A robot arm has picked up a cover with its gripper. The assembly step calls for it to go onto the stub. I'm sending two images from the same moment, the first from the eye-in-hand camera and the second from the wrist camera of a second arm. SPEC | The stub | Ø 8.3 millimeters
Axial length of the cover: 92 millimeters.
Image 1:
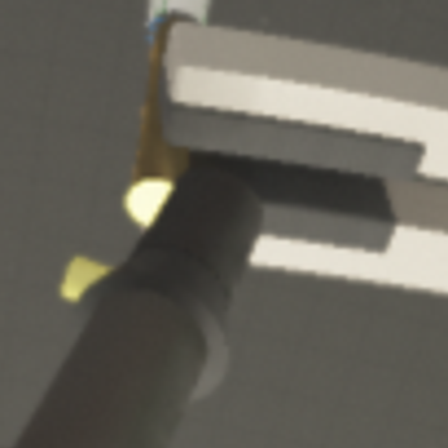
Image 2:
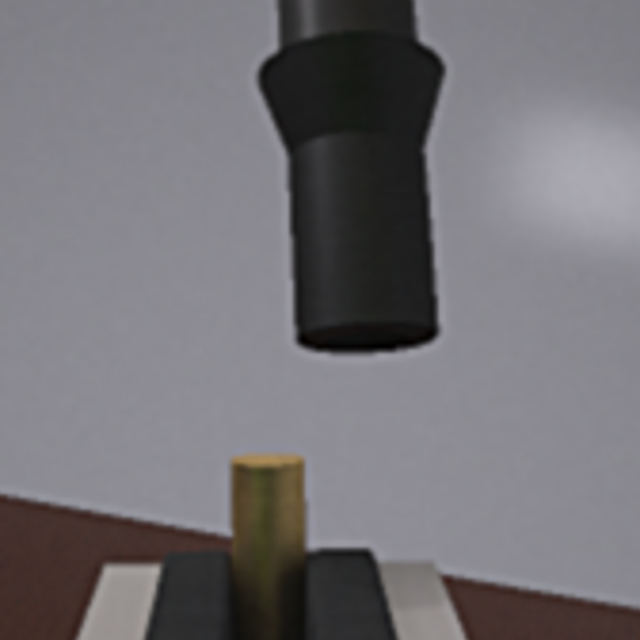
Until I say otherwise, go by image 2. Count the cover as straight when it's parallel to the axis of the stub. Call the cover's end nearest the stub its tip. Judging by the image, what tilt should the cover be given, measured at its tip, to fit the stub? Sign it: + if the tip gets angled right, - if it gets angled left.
-2°

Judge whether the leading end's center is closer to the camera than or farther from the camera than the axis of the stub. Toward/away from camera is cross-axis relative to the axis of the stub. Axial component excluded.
Closer

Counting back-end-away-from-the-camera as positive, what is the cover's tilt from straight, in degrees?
14 degrees

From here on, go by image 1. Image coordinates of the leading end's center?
[215, 211]

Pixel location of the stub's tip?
[156, 203]

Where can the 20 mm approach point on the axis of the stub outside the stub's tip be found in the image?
[145, 285]

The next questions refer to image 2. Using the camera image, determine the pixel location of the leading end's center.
[367, 340]

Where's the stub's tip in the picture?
[267, 459]

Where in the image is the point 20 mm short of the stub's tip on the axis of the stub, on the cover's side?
[264, 274]

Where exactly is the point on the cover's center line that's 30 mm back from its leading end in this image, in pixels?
[350, 71]

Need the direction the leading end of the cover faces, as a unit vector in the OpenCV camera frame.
[0.04, 1.00, -0.03]

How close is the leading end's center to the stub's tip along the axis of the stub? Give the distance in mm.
13 mm

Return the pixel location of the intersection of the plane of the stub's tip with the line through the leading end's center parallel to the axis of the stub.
[367, 469]

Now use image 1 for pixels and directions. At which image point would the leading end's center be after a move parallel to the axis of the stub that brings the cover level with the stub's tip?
[218, 160]

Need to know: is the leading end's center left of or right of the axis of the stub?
Right
